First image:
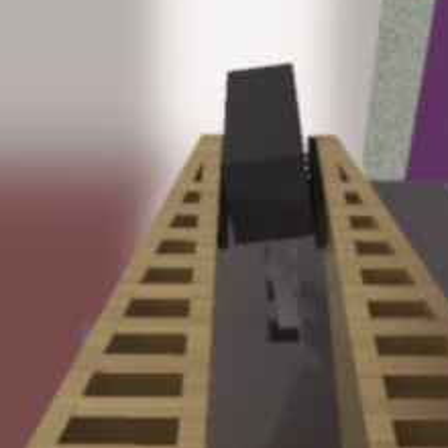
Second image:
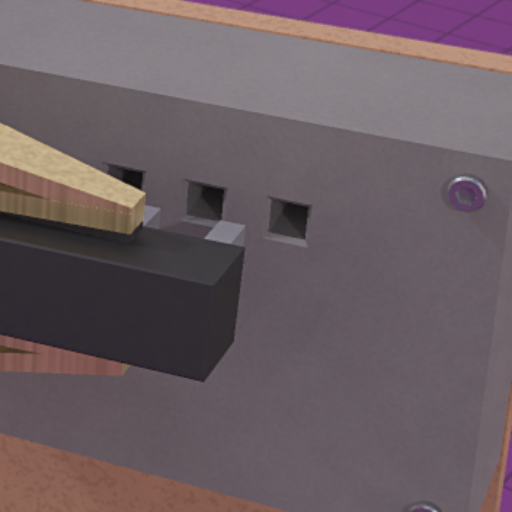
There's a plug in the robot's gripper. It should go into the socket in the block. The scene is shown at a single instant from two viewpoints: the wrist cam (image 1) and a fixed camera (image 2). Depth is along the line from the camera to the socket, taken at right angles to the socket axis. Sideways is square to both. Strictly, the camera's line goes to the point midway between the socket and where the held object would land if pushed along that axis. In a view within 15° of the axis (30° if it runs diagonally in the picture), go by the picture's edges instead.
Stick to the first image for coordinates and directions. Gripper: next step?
Swing the plug's tail end 9 degrees to the right, pivoting on its leading end. Shift the plug 0.7 mm to the left and 5.8 mm away from the viewer. Then push it straight in.
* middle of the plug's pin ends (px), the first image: (287, 280)
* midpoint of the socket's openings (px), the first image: (283, 289)
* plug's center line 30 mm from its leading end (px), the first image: (265, 141)
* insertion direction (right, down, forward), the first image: [0.00, 0.89, 0.46]
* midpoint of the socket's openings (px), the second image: (203, 204)
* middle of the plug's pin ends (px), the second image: (147, 218)
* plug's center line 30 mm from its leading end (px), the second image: (81, 284)
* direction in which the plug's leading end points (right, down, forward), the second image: [0.44, -0.22, 0.87]
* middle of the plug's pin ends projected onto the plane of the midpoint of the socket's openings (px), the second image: (163, 198)
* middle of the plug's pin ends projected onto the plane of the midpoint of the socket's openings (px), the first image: (286, 308)
